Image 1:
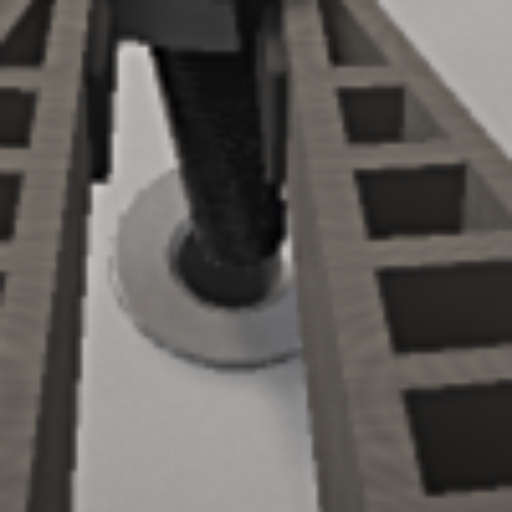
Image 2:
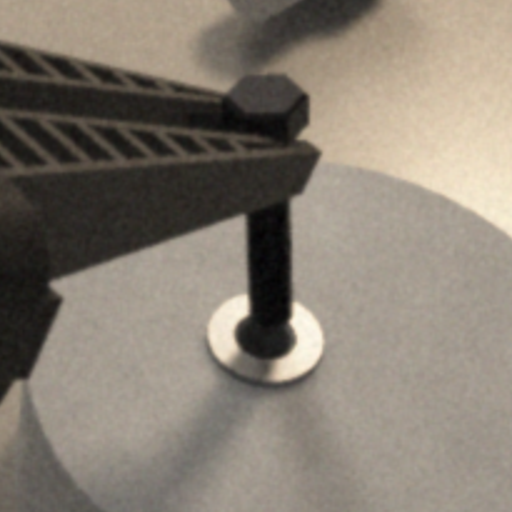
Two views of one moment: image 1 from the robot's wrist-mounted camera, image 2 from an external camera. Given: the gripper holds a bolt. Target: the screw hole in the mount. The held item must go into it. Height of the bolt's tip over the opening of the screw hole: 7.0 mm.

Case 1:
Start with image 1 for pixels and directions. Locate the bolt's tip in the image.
[241, 230]
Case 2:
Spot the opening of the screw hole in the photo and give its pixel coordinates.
[232, 258]
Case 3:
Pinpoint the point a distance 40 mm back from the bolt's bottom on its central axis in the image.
[207, 45]
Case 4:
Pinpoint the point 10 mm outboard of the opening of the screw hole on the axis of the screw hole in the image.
[246, 223]
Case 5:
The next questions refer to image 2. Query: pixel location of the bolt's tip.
[270, 315]
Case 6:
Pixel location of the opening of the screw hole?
[265, 336]
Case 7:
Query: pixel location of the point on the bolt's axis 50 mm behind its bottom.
[266, 134]
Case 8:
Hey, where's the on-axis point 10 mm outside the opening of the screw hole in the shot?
[270, 308]
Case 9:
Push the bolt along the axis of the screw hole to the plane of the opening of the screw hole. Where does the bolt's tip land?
[267, 335]
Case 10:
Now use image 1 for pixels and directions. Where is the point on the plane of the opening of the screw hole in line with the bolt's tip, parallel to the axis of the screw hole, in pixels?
[231, 254]
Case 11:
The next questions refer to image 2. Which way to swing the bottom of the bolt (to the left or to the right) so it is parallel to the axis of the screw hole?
left
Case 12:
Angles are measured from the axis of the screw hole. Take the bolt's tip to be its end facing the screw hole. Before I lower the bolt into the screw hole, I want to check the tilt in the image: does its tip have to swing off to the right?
No
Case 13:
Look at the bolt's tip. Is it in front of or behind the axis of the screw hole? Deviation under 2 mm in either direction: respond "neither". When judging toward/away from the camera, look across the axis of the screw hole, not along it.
neither
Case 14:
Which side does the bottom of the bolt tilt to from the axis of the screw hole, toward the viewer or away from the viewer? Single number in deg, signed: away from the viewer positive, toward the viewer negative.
-9.0
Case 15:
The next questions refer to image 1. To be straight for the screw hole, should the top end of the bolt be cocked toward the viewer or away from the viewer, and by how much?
Away from the viewer, 4.2°
